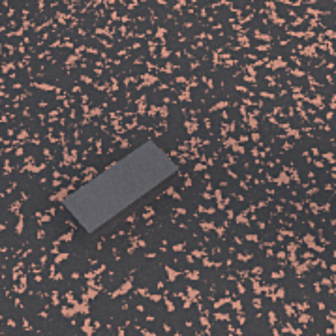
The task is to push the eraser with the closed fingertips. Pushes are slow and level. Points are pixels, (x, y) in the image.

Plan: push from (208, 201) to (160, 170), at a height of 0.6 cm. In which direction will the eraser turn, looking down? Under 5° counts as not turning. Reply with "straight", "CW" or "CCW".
CCW
